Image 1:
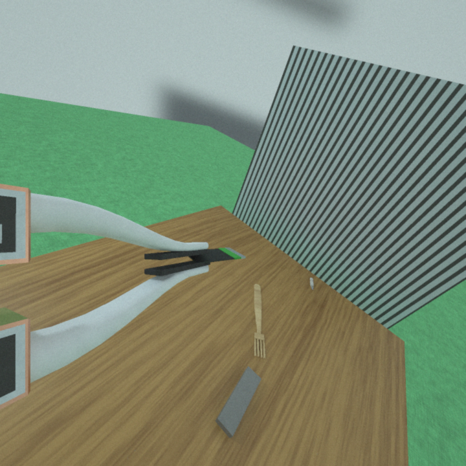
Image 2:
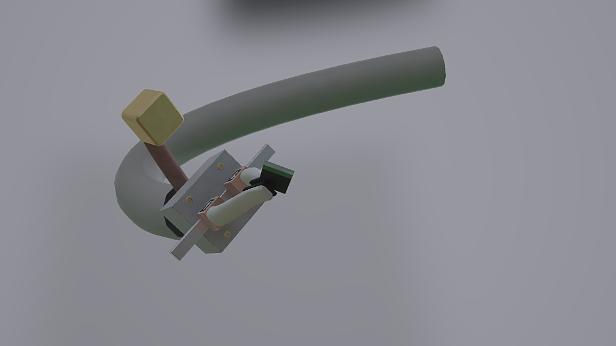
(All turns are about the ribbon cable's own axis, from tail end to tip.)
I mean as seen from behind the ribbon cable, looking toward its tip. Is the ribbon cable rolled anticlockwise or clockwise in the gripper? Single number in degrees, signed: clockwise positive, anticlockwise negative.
19
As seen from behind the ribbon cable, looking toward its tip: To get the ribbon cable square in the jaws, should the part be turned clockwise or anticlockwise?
Anticlockwise
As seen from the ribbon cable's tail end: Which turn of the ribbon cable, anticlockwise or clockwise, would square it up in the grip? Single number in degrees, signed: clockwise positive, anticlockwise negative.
-19
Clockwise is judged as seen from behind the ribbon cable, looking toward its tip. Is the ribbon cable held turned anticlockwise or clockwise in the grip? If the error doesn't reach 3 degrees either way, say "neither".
Clockwise
